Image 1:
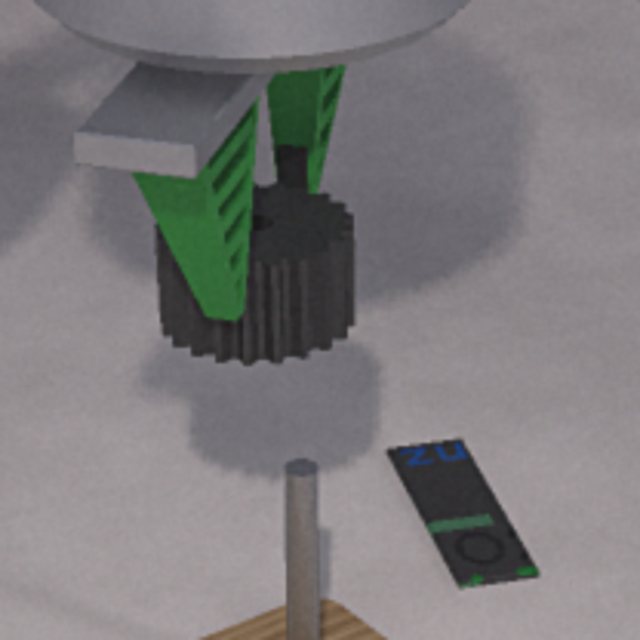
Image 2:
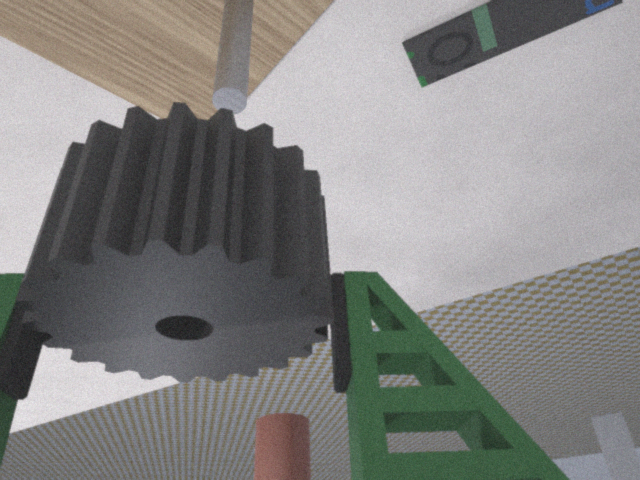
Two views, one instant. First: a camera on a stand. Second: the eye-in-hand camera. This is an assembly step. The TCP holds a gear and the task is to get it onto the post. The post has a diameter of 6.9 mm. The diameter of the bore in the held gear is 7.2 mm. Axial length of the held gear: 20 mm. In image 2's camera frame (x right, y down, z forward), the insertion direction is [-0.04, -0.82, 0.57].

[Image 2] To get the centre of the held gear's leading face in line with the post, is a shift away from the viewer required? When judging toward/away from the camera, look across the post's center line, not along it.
Yes
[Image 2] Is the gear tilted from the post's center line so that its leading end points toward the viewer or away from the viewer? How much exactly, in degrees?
1° away
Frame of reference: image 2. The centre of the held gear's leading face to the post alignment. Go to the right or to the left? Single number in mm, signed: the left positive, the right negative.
-3.2
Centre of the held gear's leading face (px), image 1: (258, 319)
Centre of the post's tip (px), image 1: (301, 467)
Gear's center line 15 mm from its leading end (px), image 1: (255, 249)
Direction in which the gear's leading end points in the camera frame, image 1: [0.03, 0.87, 0.50]
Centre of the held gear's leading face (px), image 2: (198, 204)
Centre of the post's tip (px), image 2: (229, 101)
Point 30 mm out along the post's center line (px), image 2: (218, 220)
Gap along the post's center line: 32.8 mm
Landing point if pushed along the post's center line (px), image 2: (216, 68)
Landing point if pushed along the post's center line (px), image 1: (261, 466)
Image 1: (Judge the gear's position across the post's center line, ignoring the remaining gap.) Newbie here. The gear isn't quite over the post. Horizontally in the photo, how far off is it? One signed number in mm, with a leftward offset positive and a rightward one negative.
+7.9 mm
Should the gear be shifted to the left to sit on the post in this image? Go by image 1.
No
